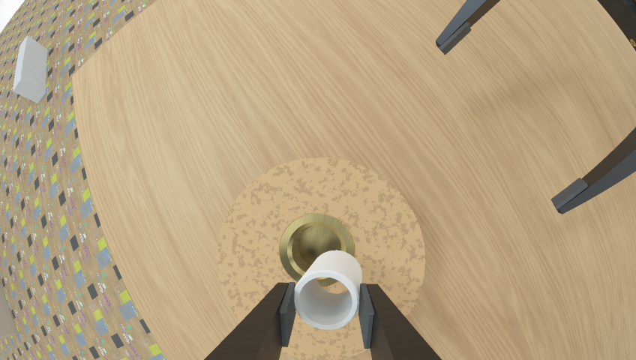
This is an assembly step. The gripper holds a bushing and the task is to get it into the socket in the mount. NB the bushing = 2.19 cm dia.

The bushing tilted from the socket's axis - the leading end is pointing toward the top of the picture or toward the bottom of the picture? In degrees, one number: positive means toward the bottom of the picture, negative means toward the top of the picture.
-6
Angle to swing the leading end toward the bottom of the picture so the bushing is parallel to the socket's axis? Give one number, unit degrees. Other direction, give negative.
+6
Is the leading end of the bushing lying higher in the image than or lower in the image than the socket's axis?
lower
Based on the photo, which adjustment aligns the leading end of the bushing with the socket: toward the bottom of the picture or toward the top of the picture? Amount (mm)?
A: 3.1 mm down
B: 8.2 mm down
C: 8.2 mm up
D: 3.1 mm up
C
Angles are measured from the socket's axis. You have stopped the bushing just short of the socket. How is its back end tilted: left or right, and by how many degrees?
Left, 7°
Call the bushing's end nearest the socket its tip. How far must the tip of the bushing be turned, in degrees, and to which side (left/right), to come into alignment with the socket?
7 degrees, left
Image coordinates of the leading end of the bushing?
(336, 274)
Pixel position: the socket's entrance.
(316, 251)
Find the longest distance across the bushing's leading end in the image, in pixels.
51 px
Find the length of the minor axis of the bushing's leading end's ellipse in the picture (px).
47 px
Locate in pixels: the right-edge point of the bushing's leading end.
(361, 275)
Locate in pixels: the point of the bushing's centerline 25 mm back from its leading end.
(327, 296)
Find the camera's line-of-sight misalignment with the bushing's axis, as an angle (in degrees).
19 degrees
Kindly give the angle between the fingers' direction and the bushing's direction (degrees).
9 degrees
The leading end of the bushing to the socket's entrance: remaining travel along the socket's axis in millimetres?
Unclear from nearly end-on: about 14 to 29 mm. A side view would settle it.
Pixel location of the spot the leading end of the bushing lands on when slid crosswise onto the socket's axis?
(313, 256)
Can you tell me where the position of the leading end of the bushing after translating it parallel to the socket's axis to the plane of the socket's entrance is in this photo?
(336, 267)
